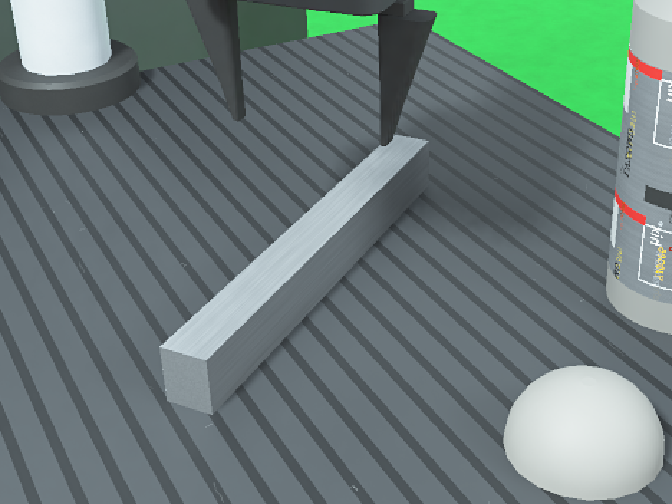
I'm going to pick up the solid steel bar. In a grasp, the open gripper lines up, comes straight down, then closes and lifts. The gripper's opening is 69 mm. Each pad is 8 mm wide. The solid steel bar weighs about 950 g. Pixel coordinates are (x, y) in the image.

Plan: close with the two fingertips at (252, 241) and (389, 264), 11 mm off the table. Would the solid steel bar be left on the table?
No.
